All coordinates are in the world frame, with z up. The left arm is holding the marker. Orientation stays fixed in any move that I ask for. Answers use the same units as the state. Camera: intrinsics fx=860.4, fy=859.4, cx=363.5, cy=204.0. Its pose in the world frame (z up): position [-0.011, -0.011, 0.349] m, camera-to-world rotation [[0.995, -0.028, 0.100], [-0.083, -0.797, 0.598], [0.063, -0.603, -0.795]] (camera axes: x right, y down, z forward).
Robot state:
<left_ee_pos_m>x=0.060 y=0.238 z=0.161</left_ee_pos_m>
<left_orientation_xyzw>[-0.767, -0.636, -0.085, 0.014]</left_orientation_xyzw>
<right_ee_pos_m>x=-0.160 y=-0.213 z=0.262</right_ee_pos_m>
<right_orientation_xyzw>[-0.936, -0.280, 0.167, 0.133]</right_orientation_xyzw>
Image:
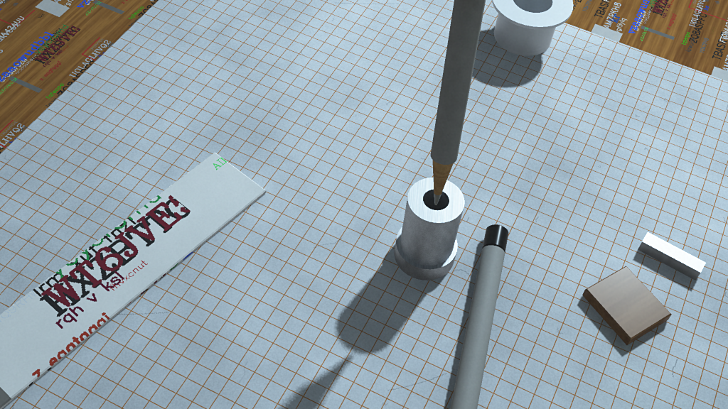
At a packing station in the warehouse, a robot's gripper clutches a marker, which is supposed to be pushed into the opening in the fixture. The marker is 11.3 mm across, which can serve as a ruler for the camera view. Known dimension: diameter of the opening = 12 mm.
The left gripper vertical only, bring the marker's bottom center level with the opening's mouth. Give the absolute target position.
x=0.060 y=0.238 z=0.155
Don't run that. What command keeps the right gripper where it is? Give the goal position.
x=-0.160 y=-0.213 z=0.262
